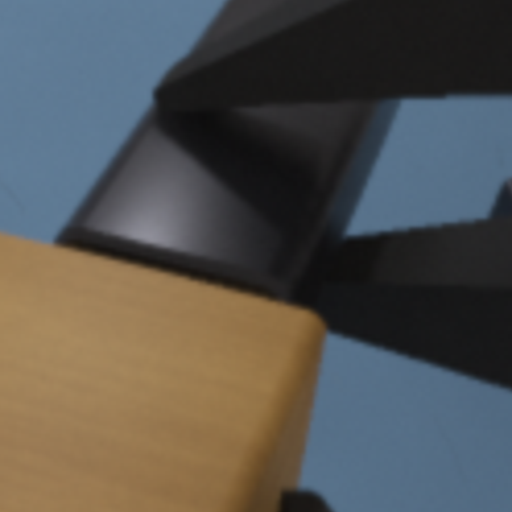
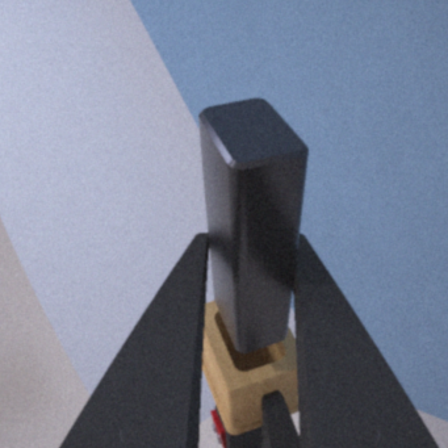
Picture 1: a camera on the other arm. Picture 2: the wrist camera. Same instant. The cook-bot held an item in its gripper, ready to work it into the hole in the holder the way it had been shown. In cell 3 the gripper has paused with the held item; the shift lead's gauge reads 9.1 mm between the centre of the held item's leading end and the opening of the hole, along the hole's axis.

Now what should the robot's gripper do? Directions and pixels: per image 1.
It's lined up and straight, so slide it straight in.
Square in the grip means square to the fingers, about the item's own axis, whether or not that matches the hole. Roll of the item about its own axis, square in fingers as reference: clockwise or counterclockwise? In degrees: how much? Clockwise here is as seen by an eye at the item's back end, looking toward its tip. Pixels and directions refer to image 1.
Counterclockwise, 22 deg
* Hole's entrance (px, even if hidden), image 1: [130, 379]
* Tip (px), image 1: [164, 321]
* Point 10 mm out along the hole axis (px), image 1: [167, 315]
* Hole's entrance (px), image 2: [249, 334]
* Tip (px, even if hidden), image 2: [249, 317]
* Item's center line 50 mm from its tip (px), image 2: [250, 179]
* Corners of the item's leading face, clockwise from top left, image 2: [215, 297], [258, 283], [286, 338], [240, 354]
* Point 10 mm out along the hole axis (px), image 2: [249, 315]
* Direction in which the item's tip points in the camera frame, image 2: [-0.01, 0.63, 0.78]
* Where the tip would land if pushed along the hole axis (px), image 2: [249, 334]
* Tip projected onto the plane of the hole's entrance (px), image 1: [130, 380]
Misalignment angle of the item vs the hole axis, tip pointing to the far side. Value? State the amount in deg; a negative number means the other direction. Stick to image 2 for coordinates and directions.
0
